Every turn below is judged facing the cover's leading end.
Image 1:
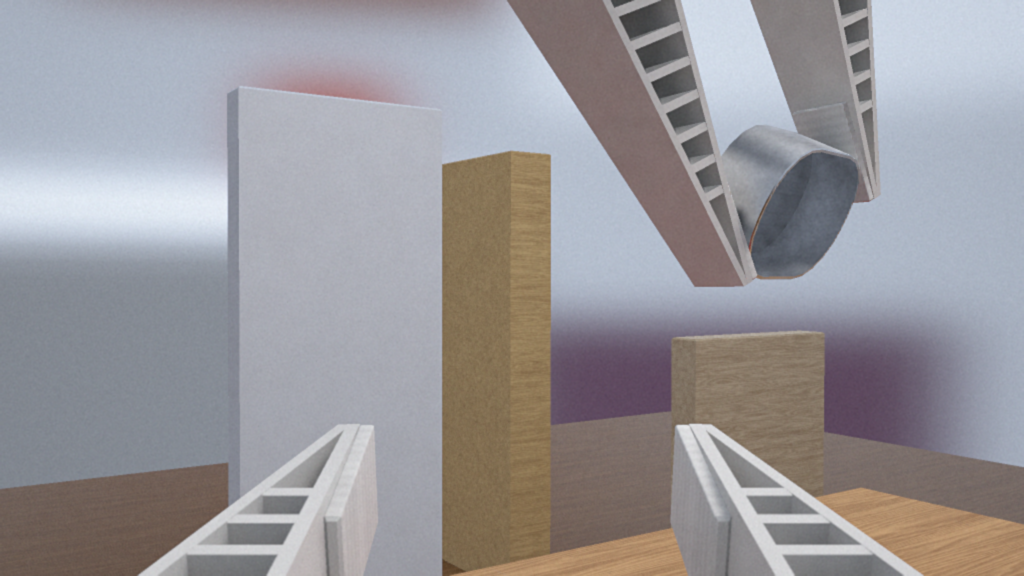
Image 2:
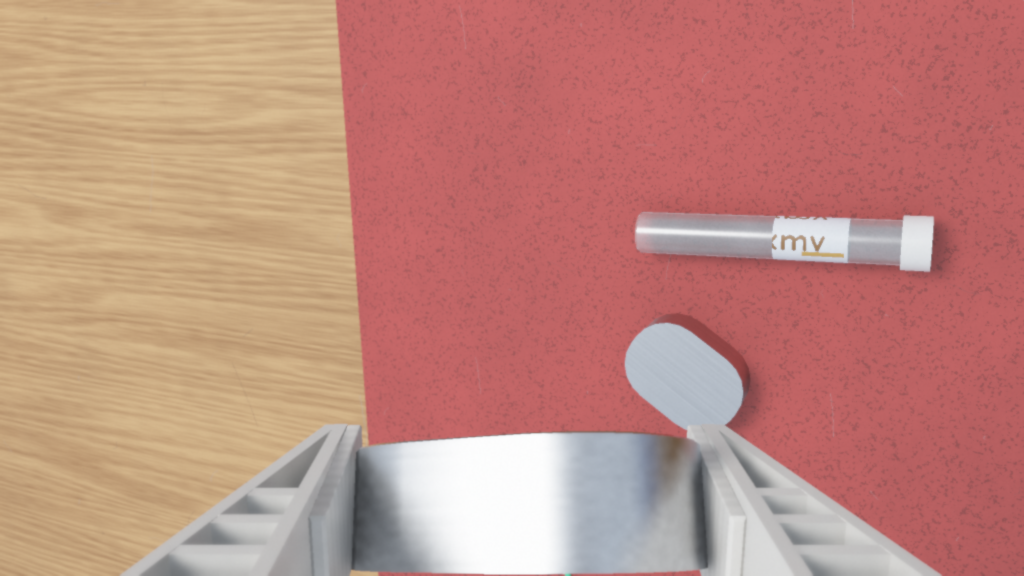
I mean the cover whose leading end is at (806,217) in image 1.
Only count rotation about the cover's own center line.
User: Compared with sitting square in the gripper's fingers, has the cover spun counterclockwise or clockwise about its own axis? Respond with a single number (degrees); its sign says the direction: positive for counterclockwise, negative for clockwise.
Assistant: -28
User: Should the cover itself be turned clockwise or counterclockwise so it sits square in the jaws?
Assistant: Counterclockwise
